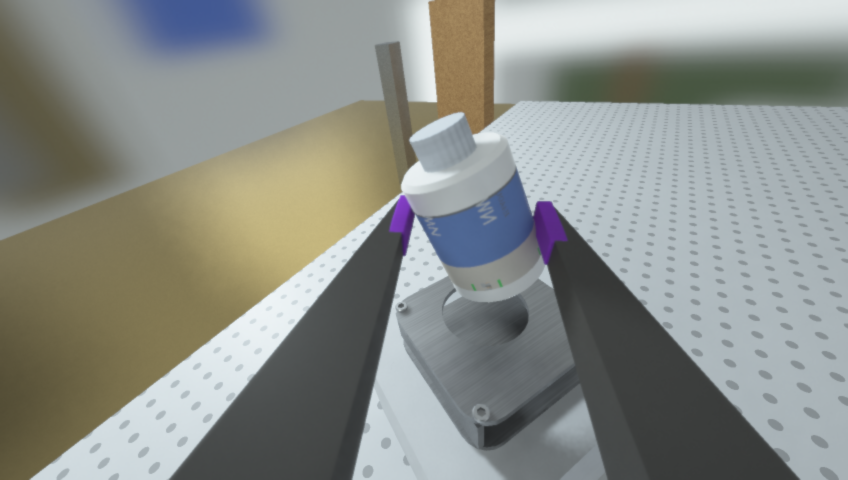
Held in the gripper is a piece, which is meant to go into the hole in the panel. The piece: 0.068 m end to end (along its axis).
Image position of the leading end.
(498, 270)
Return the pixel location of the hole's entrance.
(484, 309)
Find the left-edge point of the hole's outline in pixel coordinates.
(442, 306)
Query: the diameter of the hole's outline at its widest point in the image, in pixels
88
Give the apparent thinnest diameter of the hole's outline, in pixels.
66
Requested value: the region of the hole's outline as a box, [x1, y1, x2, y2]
[441, 279, 528, 346]
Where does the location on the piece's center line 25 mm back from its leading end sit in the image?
(479, 225)
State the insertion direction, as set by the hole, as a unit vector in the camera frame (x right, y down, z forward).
[0.12, 0.80, 0.58]
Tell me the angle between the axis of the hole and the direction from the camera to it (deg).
41.2
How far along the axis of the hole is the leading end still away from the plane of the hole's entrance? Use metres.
0.0291 m
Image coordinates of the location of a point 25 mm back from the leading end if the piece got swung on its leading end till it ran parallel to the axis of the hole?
(499, 223)
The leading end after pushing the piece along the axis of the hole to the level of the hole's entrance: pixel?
(497, 313)
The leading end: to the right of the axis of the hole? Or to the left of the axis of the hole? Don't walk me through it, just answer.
right
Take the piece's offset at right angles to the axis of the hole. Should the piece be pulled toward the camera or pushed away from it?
pushed
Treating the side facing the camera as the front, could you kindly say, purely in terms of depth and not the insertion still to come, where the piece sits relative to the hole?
In front of it
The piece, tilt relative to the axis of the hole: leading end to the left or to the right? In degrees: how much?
19.2 deg right
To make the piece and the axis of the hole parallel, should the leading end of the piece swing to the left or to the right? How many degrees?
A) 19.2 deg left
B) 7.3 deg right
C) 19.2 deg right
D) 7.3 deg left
A
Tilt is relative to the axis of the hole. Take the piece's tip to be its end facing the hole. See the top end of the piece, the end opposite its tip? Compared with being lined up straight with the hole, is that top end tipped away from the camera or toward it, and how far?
Away from the camera, 1.5 degrees.
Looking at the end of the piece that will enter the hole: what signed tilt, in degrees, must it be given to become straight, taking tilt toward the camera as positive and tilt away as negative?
-1.5°
